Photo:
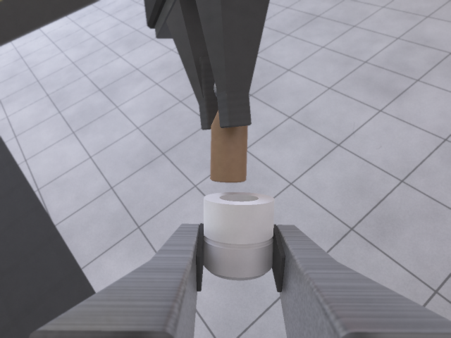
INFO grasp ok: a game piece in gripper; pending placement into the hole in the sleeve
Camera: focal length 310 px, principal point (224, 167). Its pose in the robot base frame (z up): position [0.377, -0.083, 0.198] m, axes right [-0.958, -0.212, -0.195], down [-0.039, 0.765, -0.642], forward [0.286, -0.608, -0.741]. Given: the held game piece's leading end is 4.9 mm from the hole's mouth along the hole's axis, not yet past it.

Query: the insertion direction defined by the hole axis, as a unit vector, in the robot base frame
[0.00, 0.71, -0.70]

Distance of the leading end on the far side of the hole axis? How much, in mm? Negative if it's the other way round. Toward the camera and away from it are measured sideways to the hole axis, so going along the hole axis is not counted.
+6.9

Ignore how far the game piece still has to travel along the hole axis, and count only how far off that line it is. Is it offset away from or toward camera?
Away

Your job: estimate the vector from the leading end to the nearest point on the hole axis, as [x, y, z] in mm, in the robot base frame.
[-5.5, 4.0, 4.1]

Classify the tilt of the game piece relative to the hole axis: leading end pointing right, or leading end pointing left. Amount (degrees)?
0°

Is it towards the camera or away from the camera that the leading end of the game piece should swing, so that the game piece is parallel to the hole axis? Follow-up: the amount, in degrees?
0°

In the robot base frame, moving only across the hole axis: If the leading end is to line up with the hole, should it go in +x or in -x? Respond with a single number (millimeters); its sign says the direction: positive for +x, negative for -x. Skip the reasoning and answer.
-5.5
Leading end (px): (228, 180)
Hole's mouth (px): (238, 197)
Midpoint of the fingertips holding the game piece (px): (223, 127)
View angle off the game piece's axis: 83°
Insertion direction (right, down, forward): [-0.01, 1.00, 0.08]
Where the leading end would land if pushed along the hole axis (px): (228, 194)
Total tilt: 1°
